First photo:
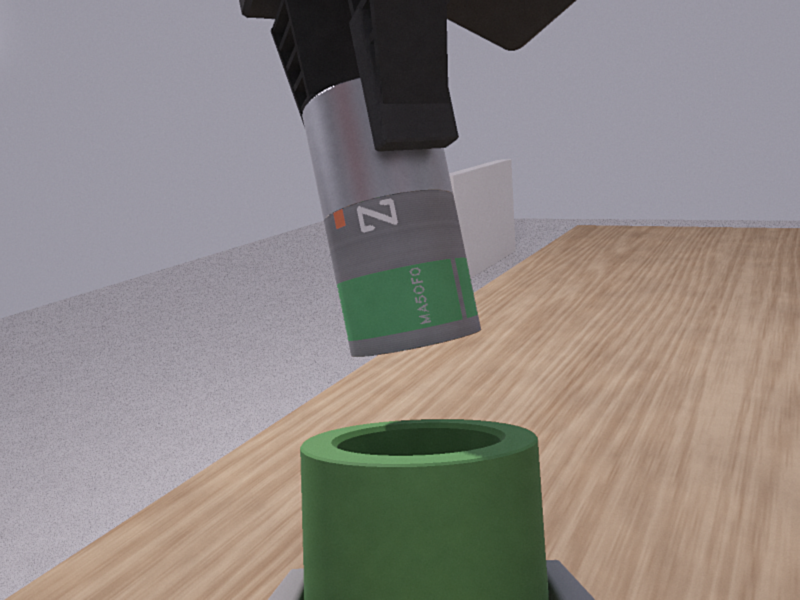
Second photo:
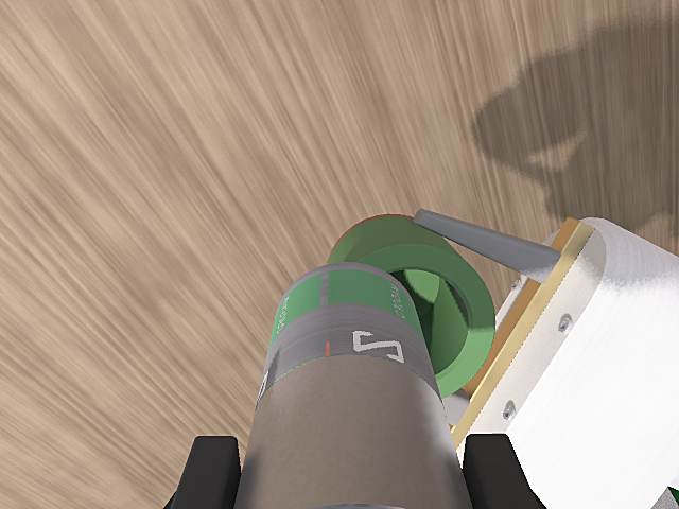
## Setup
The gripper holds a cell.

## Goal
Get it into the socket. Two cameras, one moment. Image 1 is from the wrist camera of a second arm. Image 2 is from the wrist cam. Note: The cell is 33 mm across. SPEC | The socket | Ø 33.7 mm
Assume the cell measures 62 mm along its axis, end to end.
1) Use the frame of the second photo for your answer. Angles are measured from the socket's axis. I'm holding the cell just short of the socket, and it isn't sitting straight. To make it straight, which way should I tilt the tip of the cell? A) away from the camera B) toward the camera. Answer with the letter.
A

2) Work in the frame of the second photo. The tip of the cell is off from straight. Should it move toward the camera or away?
away

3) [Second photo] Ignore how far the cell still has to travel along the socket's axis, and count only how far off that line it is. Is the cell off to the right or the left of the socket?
It's off to the left.

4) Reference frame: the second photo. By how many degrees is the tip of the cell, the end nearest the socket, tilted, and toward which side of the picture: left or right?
2° to the right

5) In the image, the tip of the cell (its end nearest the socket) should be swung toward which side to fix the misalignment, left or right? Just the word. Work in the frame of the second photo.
left

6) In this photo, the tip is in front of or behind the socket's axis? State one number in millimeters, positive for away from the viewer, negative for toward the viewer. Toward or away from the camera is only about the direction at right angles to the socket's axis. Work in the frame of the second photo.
-12.9

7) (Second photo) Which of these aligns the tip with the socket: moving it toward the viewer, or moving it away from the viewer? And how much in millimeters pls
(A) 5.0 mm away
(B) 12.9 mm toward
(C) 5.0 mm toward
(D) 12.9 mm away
D
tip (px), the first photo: (416, 343)
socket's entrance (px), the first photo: (418, 436)
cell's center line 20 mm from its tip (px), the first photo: (400, 265)
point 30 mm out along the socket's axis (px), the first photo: (411, 292)
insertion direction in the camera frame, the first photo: [0.04, 1.00, -0.08]
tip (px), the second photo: (346, 325)
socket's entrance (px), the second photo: (408, 329)
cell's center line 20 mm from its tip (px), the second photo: (348, 380)
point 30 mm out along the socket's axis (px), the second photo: (428, 384)
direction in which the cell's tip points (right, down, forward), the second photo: [0.00, -0.41, 0.91]
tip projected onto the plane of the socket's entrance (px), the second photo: (344, 297)
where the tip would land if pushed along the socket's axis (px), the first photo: (419, 421)

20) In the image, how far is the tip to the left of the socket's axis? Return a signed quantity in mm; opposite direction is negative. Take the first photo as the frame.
-0.6
